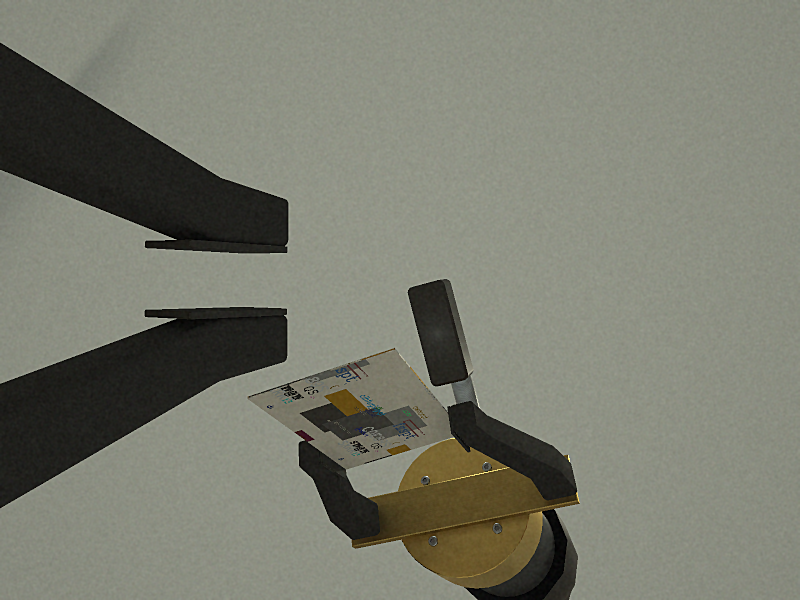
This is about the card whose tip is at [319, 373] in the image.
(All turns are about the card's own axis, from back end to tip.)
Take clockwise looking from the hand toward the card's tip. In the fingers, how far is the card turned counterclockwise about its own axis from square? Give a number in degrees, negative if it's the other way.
-4
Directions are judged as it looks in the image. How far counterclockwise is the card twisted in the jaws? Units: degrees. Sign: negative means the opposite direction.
4
